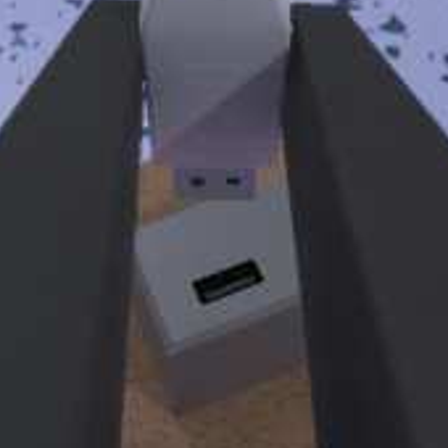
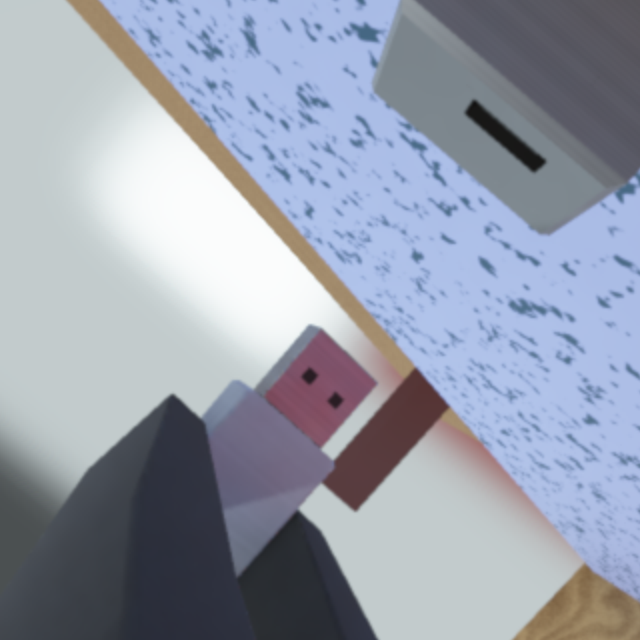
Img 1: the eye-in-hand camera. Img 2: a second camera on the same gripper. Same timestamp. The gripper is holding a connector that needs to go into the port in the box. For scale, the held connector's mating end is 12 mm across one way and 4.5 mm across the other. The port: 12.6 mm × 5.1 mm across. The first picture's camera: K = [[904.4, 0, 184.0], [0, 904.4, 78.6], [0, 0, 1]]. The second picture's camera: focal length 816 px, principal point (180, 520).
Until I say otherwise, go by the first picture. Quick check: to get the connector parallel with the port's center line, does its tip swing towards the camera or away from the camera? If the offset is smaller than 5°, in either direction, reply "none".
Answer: none

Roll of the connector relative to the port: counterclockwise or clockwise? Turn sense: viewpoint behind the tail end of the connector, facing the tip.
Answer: Clockwise

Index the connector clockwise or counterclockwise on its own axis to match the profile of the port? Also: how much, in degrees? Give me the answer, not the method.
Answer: Counterclockwise, 23°

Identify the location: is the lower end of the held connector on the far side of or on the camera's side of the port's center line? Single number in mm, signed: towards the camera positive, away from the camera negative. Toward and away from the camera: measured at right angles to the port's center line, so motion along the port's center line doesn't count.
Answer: +1

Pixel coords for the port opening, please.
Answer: (227, 281)

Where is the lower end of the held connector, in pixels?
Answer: (215, 188)

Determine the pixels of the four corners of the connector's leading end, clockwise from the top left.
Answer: (176, 176), (254, 176), (254, 201), (175, 201)

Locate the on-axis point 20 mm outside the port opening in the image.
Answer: (229, 228)

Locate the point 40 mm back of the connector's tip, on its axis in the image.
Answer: (214, 11)

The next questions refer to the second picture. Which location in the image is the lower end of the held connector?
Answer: (344, 352)

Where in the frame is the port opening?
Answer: (504, 136)

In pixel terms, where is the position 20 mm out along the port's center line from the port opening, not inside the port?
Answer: (401, 258)

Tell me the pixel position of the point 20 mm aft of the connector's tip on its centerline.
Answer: (248, 464)

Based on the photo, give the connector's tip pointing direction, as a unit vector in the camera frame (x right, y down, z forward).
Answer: [0.64, -0.75, -0.13]

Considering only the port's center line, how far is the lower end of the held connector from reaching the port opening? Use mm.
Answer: 34 mm

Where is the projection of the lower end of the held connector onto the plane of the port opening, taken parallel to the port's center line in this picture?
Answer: (519, 149)

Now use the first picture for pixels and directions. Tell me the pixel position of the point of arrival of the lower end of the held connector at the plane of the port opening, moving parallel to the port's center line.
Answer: (215, 286)
